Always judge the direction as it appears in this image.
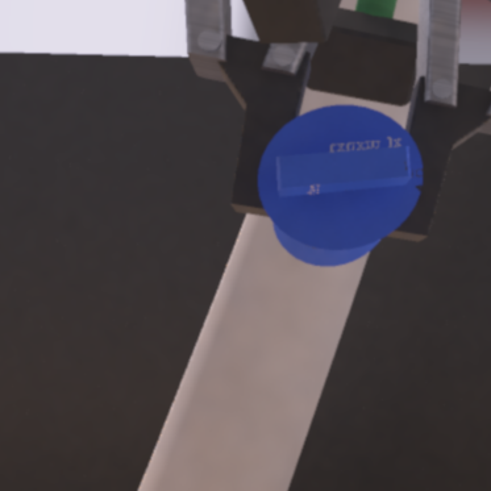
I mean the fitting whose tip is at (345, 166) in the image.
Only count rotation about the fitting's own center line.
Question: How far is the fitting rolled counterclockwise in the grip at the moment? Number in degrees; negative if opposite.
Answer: 16
